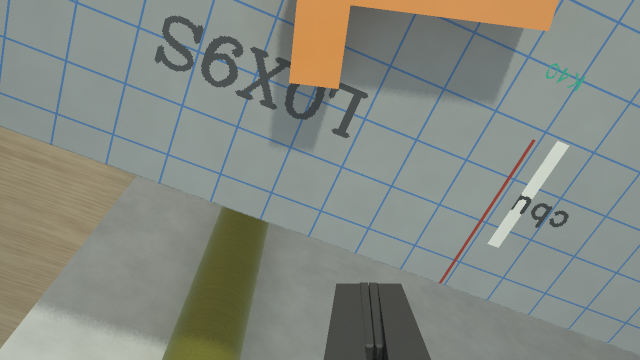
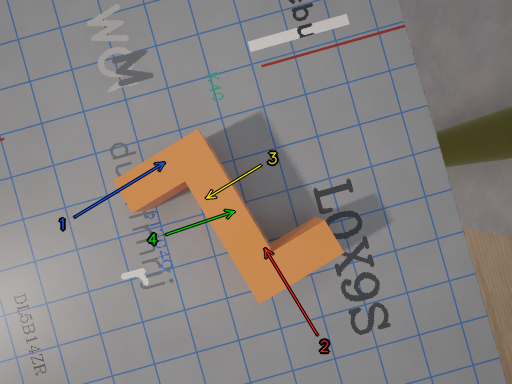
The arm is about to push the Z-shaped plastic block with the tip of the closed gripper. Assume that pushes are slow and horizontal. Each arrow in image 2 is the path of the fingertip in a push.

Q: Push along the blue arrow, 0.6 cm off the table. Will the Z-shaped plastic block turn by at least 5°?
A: Yes.

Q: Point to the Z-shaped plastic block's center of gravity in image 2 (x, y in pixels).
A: (230, 214)
